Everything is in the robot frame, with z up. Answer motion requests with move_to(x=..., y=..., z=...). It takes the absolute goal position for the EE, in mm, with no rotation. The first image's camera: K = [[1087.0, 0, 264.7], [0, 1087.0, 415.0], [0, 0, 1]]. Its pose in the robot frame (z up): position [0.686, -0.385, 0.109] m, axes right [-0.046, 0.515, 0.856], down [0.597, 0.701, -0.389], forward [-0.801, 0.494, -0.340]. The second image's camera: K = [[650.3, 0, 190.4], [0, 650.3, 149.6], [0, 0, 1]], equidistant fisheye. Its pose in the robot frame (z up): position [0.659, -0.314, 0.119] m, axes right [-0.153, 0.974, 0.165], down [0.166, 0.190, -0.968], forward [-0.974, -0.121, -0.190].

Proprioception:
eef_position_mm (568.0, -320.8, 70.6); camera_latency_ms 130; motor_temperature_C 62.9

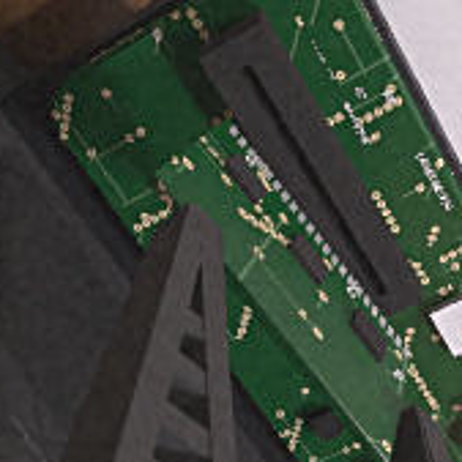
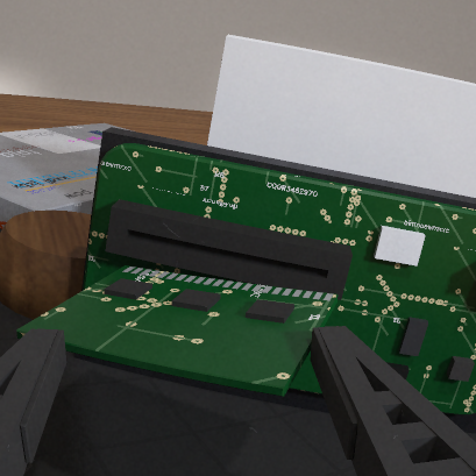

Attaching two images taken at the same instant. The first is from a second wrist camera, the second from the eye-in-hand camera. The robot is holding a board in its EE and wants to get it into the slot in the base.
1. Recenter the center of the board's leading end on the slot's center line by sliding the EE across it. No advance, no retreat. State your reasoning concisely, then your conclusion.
Now at (568.0, -320.8, 70.6)
Move by (0.0, -1.5, 0.6)
x: 568.0 + 0.0 = 568.0
y: -320.8 - 1.5 = -322.3
z: 70.6 + 0.6 = 71.2
So: move_to(x=568.0, y=-322.3, z=71.2)
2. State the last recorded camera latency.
130 ms
